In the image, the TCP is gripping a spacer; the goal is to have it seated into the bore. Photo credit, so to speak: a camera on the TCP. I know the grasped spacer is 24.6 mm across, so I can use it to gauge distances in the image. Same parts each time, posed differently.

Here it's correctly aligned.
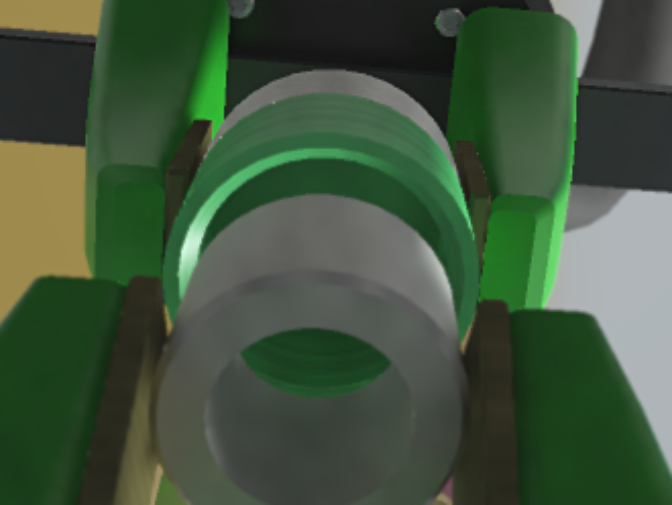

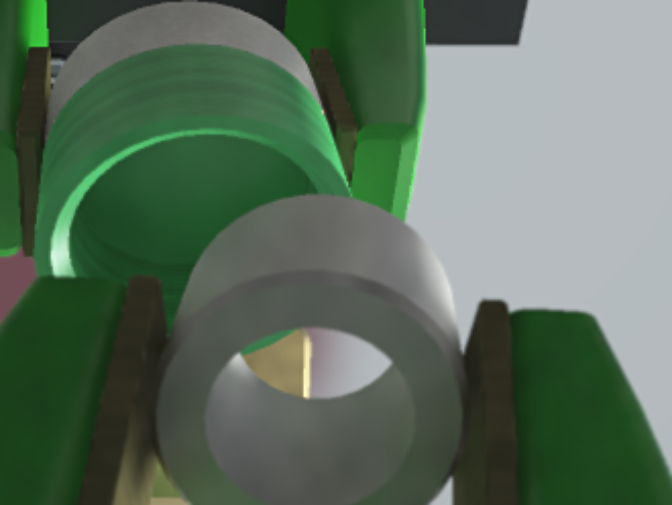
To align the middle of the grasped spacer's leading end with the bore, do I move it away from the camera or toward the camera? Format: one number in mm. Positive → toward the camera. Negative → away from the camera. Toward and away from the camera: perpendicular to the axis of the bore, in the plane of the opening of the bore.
1.2

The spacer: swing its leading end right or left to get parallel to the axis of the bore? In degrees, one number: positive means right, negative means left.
-10
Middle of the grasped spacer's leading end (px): (319, 321)
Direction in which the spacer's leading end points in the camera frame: [-0.06, -0.26, 0.96]
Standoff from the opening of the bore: 12.0 mm

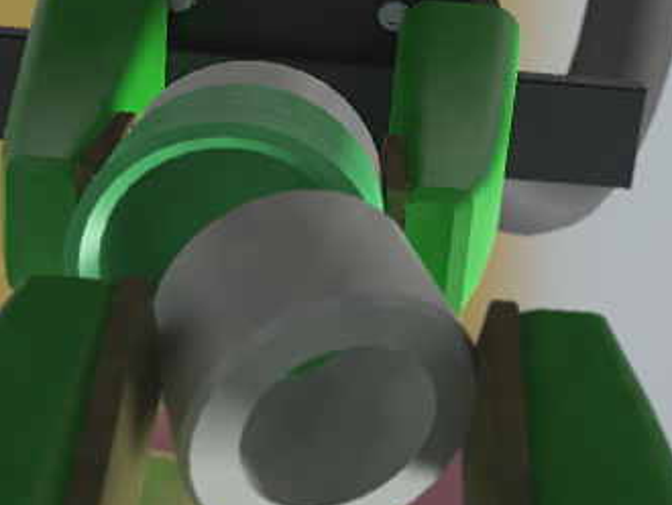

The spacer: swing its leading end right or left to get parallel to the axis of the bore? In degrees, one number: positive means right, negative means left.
20
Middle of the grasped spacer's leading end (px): (289, 308)
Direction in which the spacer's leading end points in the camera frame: [-0.36, -0.41, 0.84]
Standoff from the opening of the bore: 7.2 mm
